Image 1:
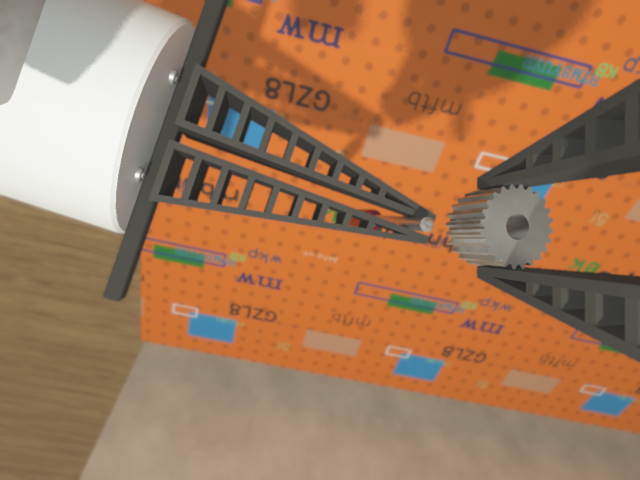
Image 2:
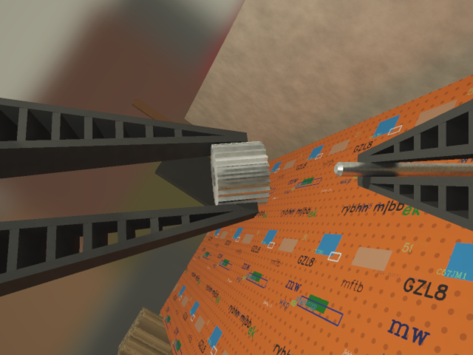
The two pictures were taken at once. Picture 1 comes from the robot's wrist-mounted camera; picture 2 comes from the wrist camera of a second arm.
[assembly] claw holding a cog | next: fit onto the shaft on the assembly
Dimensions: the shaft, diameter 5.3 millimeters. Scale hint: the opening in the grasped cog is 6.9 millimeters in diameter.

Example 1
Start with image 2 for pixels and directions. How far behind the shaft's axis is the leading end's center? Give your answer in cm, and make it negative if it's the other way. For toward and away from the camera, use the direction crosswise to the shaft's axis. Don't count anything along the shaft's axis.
0.4
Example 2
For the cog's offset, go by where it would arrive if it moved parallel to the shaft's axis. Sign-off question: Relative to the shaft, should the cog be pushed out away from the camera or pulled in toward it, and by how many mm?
In toward the camera, 4 mm
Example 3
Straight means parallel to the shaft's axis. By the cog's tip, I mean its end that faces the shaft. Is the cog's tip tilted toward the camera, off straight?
Yes.
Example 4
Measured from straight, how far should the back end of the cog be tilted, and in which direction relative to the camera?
3°, toward the camera
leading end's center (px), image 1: [479, 227]
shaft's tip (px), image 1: [428, 224]
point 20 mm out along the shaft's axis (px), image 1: [455, 226]
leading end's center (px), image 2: [261, 173]
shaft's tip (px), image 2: [335, 169]
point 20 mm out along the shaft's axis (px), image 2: [282, 169]
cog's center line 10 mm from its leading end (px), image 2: [233, 175]
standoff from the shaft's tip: 2.6 cm
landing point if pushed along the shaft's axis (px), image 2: [330, 173]
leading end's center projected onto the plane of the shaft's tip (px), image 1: [440, 224]
